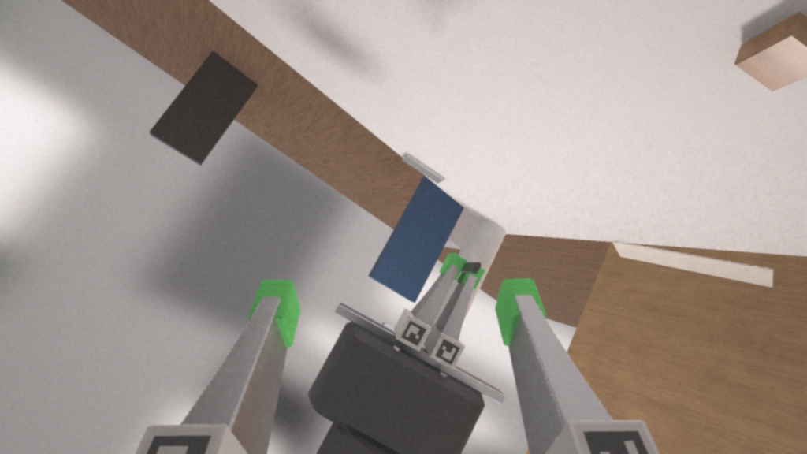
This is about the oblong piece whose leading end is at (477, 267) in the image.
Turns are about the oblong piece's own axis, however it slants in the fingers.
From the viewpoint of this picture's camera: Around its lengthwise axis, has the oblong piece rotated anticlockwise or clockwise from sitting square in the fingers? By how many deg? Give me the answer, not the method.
0 degrees
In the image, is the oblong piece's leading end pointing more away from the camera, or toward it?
Toward
